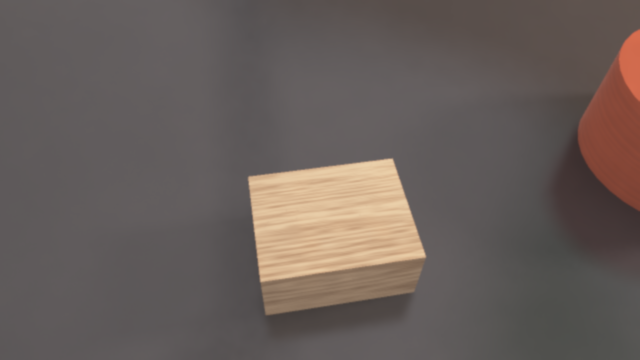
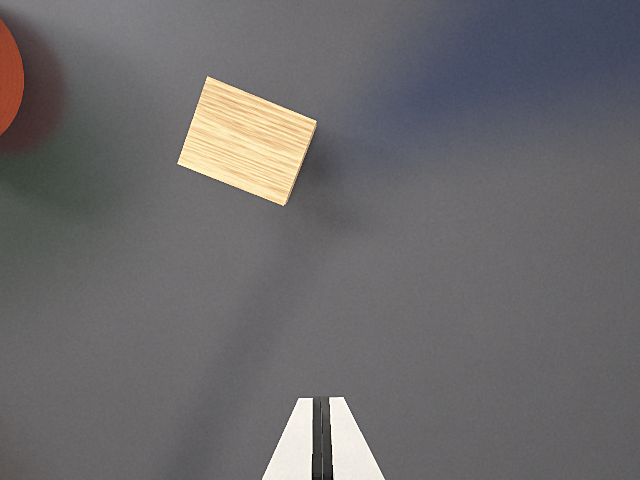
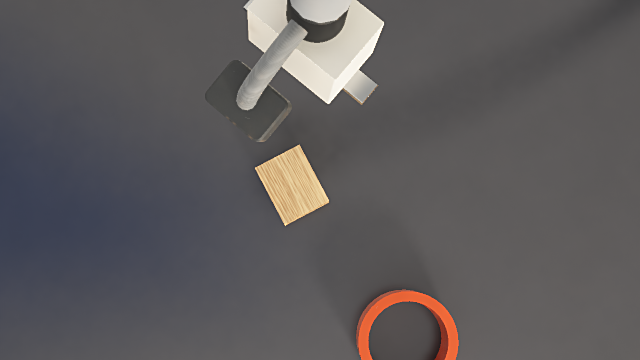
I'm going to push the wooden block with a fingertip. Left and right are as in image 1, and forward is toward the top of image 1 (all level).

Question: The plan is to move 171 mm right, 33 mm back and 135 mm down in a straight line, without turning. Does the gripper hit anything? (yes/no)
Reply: no
